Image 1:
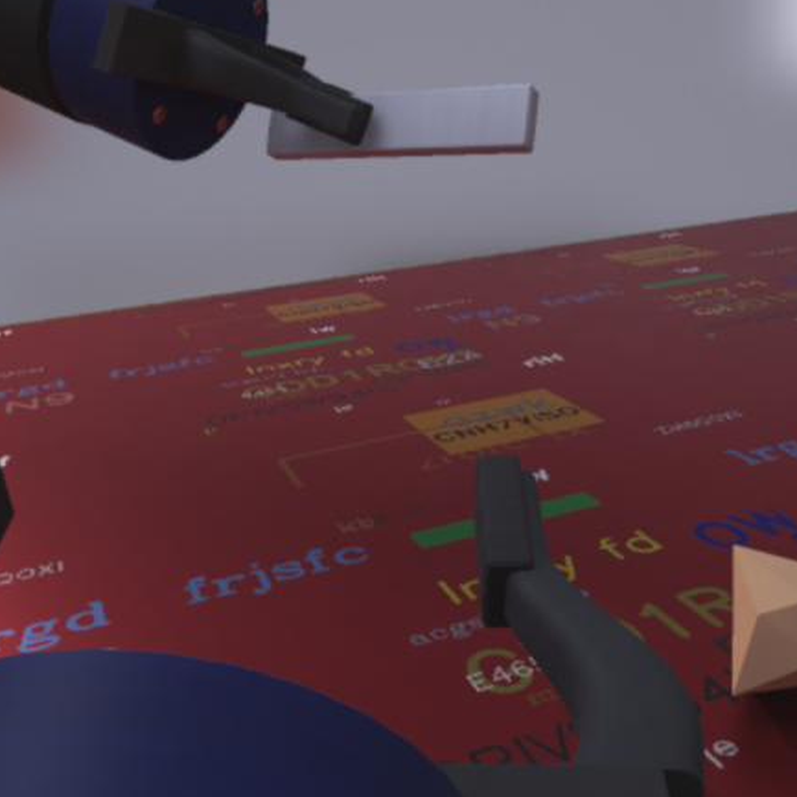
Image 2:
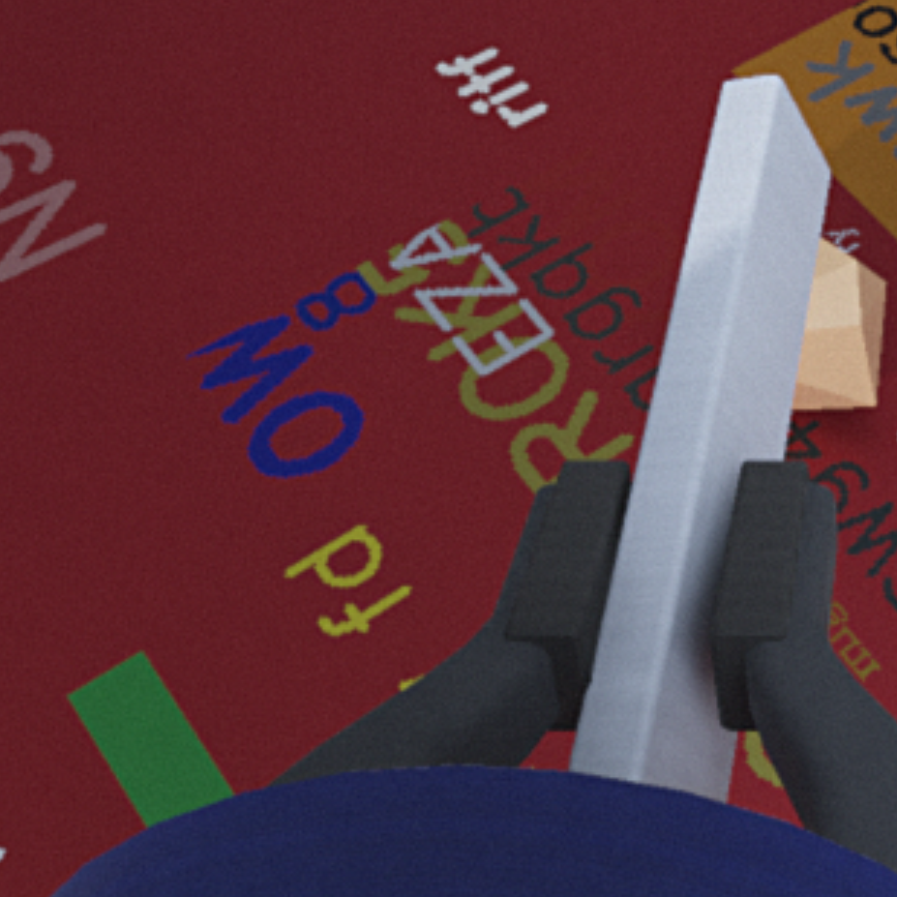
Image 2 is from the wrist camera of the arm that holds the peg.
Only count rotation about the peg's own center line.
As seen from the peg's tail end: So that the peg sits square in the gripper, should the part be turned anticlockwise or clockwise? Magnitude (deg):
16 degrees clockwise
